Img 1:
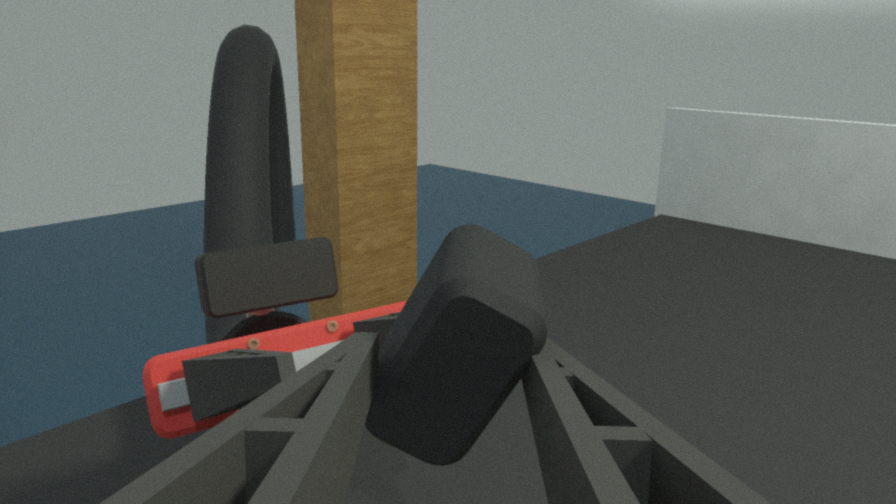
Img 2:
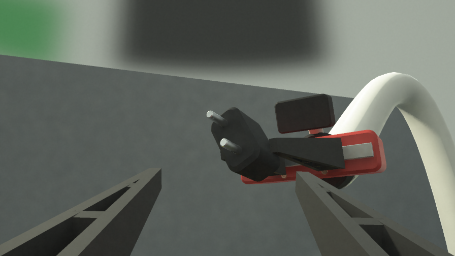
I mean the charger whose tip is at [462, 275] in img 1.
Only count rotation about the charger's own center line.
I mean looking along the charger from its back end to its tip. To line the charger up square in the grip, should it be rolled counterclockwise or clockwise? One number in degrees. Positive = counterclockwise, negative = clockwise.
+28
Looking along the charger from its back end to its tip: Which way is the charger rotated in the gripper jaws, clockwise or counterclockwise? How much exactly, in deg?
Clockwise, 28°
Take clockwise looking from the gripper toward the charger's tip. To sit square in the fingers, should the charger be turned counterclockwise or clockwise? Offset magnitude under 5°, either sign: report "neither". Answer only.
Counterclockwise
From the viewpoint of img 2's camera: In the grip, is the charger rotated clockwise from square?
No
